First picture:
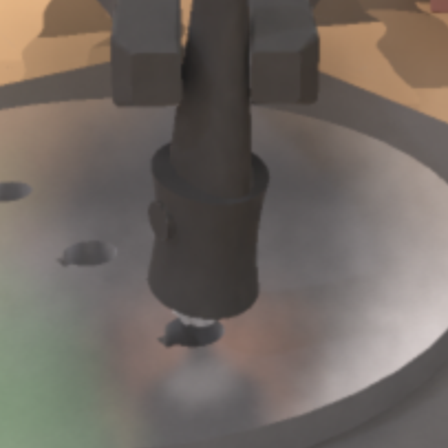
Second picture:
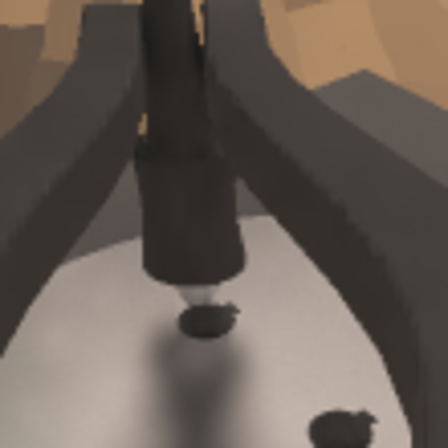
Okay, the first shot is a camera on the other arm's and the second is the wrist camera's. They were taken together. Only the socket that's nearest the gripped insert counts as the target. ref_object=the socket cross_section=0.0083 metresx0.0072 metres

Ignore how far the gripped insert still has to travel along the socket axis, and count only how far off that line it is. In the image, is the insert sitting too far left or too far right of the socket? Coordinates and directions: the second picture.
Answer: Left
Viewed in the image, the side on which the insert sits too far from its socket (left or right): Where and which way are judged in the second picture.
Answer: Left
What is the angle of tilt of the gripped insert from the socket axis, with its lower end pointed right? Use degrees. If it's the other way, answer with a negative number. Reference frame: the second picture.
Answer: 4
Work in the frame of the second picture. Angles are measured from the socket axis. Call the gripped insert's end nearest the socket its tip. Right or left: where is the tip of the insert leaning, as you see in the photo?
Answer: right
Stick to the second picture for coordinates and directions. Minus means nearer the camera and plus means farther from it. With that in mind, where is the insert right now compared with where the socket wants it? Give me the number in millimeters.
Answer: +1.1 mm
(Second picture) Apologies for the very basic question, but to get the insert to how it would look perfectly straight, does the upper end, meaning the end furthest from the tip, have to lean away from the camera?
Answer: No
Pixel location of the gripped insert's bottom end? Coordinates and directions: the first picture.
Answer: [201, 316]
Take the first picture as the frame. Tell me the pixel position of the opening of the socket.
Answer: [194, 330]
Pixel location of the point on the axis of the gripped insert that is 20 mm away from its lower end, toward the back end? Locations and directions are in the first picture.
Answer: [210, 172]
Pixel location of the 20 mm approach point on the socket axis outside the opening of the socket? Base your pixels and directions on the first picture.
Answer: [191, 177]
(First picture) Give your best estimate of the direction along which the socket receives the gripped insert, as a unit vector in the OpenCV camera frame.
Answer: [-0.01, 0.93, 0.38]
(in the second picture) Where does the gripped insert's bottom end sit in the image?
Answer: [198, 298]
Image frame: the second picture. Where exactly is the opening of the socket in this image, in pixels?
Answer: [206, 320]
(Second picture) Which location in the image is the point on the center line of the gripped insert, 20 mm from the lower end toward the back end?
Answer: [182, 147]
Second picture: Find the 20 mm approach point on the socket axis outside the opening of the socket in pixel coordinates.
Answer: [201, 181]
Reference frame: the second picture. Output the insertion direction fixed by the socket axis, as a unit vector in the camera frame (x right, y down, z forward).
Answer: [0.03, 0.92, 0.39]
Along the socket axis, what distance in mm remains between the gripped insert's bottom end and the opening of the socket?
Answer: 2.6 mm
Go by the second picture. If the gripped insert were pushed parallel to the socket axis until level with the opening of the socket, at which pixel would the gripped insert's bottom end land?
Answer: [199, 315]
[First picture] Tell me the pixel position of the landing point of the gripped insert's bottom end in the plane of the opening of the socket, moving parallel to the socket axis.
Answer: [201, 335]
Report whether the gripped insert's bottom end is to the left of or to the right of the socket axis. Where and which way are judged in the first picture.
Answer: right
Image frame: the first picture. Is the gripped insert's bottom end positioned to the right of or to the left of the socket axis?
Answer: right
